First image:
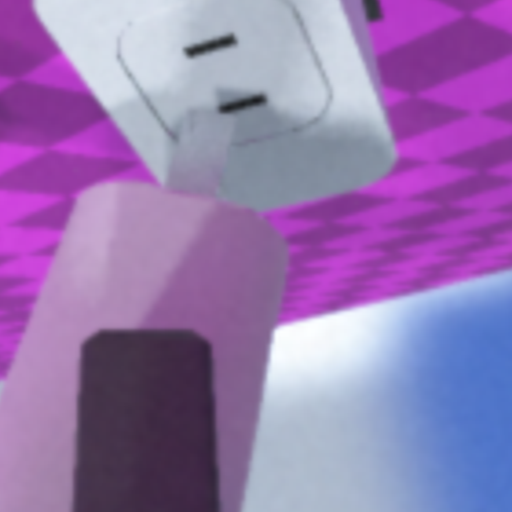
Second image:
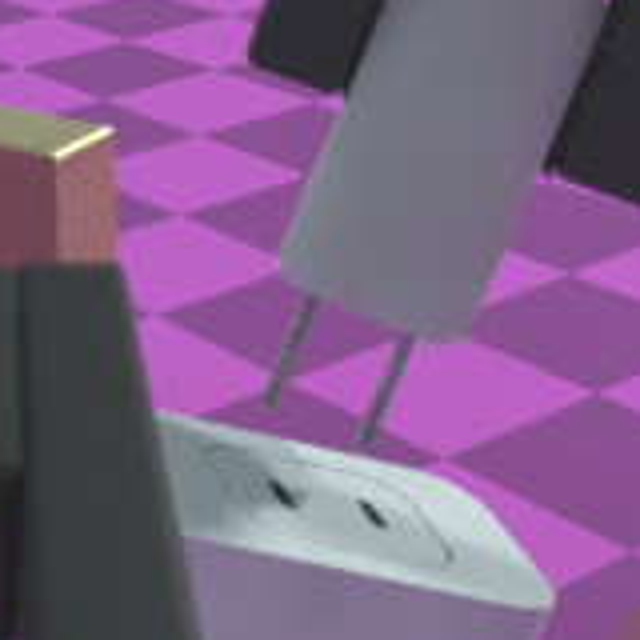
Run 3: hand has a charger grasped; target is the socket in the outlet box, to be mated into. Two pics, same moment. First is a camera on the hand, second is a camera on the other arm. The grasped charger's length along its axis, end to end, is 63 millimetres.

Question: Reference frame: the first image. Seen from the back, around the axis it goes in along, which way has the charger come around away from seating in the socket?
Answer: Clockwise
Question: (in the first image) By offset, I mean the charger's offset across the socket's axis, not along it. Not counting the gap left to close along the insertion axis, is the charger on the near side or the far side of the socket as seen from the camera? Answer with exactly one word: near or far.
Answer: far
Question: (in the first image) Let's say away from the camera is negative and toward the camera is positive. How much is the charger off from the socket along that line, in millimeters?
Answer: -4.8 mm
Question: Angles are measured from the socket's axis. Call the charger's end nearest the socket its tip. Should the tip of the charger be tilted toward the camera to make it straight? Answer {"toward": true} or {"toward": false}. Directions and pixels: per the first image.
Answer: {"toward": true}
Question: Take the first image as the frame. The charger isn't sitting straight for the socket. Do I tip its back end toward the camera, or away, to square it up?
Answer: Away
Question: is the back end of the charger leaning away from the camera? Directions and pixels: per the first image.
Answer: no
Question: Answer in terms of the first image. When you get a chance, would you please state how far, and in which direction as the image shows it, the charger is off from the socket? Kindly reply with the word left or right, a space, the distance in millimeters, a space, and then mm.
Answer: left 2.8 mm
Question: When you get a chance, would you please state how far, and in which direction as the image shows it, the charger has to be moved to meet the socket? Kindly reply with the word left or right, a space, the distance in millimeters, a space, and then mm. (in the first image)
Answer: right 2.8 mm
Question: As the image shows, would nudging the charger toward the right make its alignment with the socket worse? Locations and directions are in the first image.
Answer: No
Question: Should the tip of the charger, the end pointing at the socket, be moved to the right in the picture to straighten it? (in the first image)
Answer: No
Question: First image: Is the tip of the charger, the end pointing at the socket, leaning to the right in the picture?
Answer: Yes
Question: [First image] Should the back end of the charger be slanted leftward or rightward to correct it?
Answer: It should be slanted rightward.
